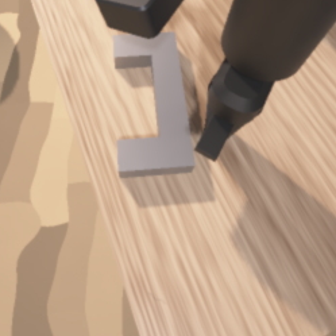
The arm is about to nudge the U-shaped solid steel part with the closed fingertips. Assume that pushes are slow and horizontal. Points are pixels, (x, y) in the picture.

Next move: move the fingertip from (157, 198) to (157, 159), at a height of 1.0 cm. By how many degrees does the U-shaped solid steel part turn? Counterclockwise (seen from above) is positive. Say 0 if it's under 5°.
0
